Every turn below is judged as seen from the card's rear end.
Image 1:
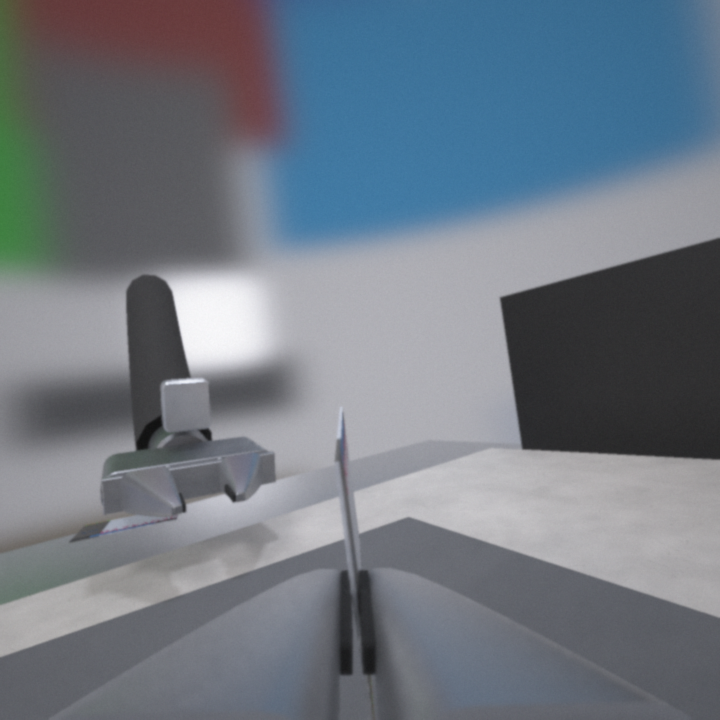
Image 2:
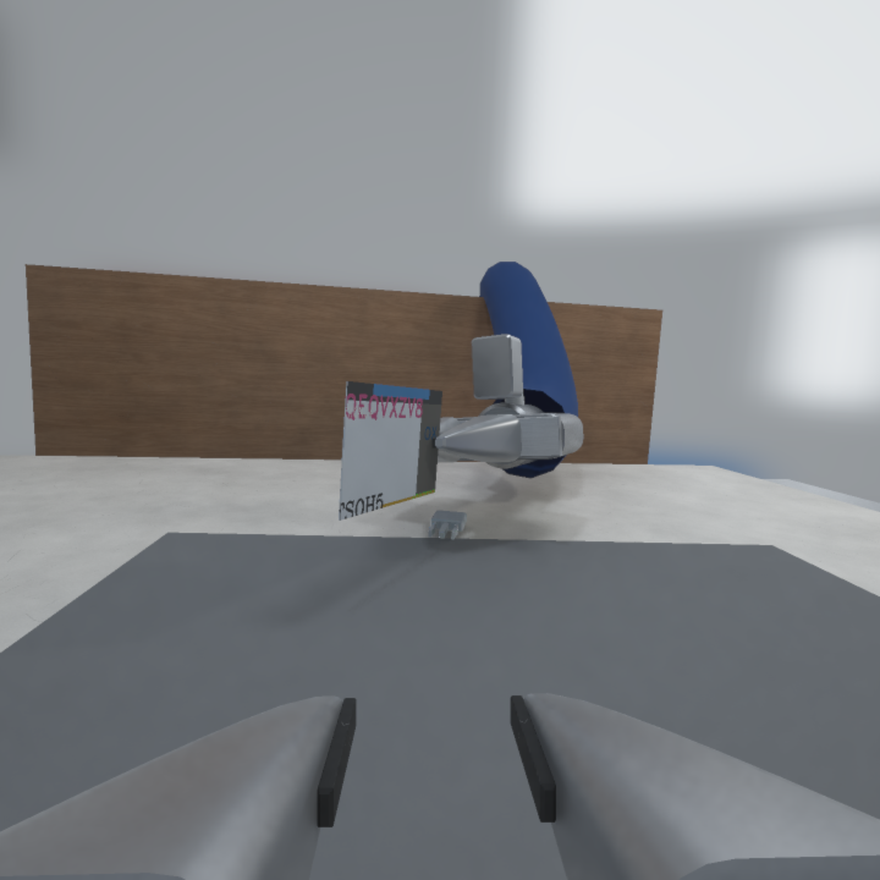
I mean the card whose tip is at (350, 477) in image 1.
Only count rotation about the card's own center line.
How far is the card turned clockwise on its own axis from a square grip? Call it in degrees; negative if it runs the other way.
-8
